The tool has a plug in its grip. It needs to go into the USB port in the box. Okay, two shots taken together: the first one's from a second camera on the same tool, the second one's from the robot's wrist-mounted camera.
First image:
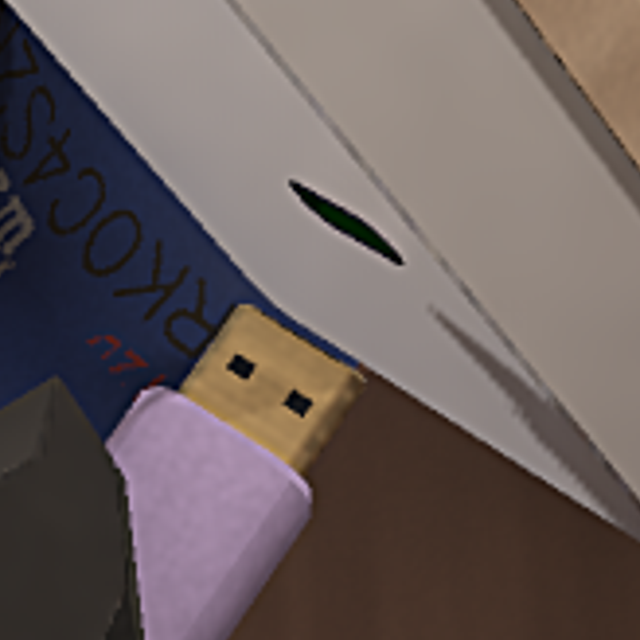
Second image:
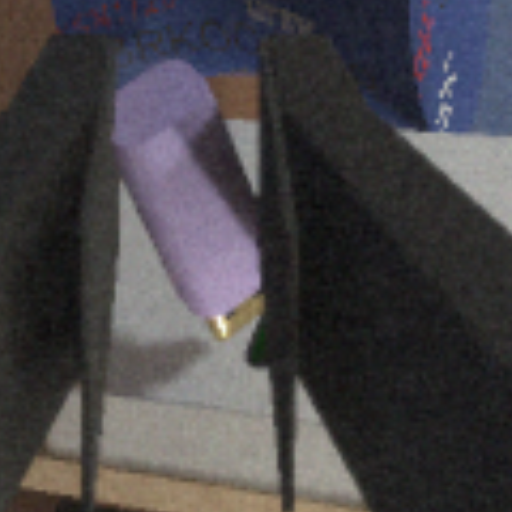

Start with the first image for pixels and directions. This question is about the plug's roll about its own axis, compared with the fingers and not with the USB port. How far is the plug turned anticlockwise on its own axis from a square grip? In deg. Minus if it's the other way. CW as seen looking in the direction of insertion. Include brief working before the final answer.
Across its tip, its midline runs from (241, 303) to (367, 383)
Square in the fingers, that would run from (250, 296) to (356, 389)
So it's rolled about 33° anticlockwise
=> 33
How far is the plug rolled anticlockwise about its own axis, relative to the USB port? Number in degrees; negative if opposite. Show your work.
Across its tip, its midline runs from (241, 303) to (367, 383)
Matched to the USB port, that would run from (256, 327) to (353, 359)
So it's rolled about 39° clockwise
=> -39
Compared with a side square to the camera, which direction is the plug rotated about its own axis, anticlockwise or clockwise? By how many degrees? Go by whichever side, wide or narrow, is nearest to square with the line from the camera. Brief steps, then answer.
Across its tip, its midline runs from (241, 303) to (367, 383)
Square to the camera, that would run from (242, 300) to (366, 386)
So it's rolled about 11° anticlockwise
=> Anticlockwise, 11°
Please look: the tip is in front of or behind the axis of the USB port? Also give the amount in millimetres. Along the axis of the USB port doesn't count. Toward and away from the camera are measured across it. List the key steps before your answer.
The first image: tip at (303, 343), USB port at (345, 221)
The second image: tip at (245, 315), USB port at (271, 333)
Let g be the gap along the axis, d the offset away from the first image's camera, and s the offset to the right in the first image
s ≈ 2.9 mm
In the first image it looks 6.4 mm out along the axis: 0.98 g + 0.18 d = 6.4
In the second image it looks 2.5 mm out along the axis: 0.71 g + 0.69 d - 0.13 s = 2.5
Solving: g = 7.1 mm, d = -3.1 mm
=> In front, 3.1 mm
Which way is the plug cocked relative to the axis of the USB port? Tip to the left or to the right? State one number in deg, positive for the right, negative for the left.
-7
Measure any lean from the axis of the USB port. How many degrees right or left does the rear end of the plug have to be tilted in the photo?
7° left.
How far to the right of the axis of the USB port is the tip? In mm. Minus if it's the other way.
2.9
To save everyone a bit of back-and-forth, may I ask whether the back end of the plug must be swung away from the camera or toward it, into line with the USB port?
Away
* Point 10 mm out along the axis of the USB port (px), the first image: (225, 351)
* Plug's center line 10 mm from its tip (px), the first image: (200, 491)
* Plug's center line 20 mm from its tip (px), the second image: (192, 194)
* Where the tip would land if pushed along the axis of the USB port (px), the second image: (258, 363)
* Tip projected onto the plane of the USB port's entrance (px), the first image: (390, 249)
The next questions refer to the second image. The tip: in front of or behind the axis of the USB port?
In front
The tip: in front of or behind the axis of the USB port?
In front
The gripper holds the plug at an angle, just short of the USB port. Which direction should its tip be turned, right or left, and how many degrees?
Left, 6 degrees
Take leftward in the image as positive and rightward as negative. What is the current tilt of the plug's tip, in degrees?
-6°
